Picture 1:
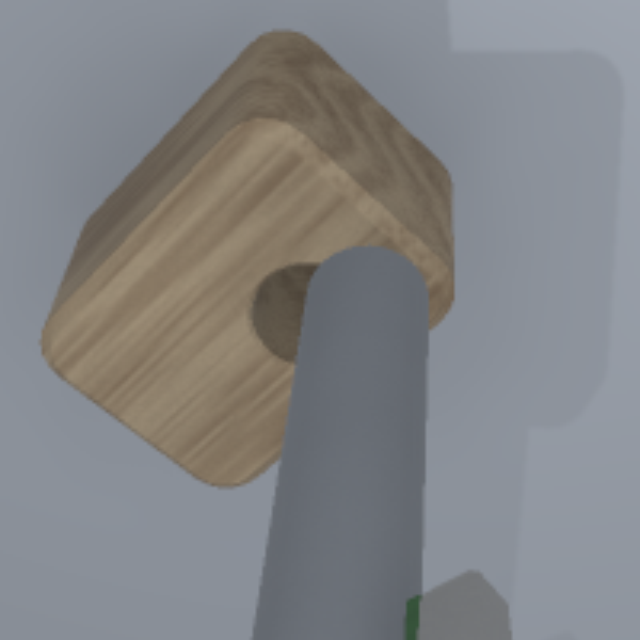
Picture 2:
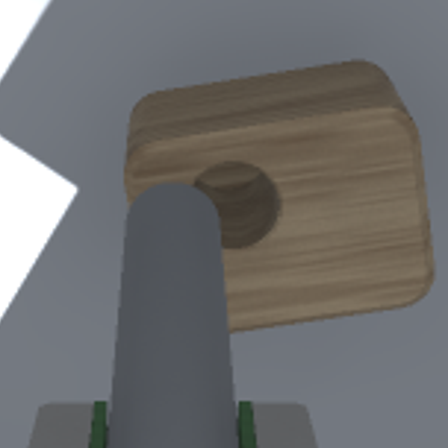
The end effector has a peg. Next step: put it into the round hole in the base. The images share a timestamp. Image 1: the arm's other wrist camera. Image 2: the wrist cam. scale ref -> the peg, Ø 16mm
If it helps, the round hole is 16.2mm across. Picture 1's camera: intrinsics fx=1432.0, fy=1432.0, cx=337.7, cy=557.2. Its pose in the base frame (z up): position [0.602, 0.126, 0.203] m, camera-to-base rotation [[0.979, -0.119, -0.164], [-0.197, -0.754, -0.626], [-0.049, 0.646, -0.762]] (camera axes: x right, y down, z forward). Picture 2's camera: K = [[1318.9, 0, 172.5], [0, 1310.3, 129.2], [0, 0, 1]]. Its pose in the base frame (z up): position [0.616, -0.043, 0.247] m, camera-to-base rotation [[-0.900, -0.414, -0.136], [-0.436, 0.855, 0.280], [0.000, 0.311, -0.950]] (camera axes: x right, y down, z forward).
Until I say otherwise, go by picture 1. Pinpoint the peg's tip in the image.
x=367, y=301
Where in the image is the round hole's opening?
x=310, y=318
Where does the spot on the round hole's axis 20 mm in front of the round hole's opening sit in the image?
x=300, y=400
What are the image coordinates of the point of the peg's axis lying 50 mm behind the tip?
x=345, y=541
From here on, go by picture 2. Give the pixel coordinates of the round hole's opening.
x=233, y=207
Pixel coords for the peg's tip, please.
x=172, y=225
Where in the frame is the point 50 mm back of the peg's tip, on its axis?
x=172, y=374
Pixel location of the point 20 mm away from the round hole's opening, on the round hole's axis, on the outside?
x=238, y=253
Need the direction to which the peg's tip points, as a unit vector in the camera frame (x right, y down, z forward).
[0.00, -0.33, 0.94]
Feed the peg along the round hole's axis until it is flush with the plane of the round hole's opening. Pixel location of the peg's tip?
x=172, y=211
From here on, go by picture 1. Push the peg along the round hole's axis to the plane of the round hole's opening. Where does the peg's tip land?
x=369, y=275
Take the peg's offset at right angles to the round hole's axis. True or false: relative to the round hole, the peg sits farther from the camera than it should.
False
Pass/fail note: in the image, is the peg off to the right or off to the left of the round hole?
Off to the right
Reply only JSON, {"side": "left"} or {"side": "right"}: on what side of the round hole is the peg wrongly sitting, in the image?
{"side": "right"}
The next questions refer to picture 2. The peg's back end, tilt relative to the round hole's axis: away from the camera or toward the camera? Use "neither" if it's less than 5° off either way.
neither
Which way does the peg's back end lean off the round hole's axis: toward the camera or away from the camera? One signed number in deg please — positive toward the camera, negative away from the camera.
-1
